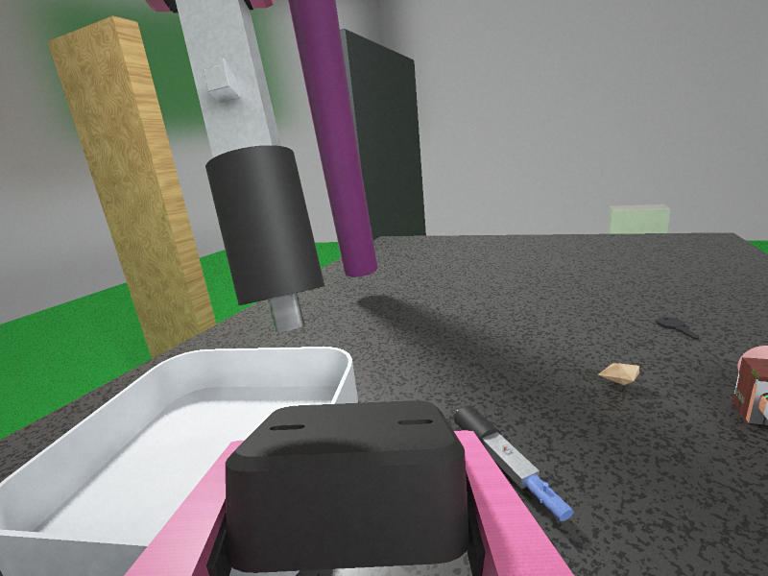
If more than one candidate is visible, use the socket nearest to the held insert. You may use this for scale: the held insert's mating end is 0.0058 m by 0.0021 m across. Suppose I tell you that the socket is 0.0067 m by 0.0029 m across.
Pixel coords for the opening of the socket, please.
(287, 427)
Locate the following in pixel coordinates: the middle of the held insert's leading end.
(290, 329)
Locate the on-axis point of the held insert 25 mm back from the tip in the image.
(260, 203)
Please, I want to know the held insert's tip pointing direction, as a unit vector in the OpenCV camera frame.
[0.22, 0.97, 0.03]
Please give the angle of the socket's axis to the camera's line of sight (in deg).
74
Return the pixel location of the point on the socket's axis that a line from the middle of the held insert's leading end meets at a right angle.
(285, 330)
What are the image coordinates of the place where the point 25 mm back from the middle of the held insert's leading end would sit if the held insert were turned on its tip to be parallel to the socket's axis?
(287, 202)
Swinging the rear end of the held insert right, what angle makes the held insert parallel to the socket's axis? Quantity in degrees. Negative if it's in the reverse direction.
12
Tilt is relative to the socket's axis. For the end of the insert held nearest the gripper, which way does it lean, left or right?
left
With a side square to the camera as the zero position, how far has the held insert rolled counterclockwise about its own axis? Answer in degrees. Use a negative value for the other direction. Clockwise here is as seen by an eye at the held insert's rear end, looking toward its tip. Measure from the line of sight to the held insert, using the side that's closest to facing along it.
-18
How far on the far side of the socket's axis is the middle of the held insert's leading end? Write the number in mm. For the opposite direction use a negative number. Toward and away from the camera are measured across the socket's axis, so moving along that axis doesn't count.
1
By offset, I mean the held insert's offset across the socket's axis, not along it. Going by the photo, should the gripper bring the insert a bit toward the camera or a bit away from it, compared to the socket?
A bit toward the camera, 1 mm.
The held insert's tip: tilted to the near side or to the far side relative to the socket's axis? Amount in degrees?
2° to the far side
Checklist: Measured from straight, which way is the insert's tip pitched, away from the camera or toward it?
The tip is pitched 2° away from the camera.
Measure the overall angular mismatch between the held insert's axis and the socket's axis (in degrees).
12
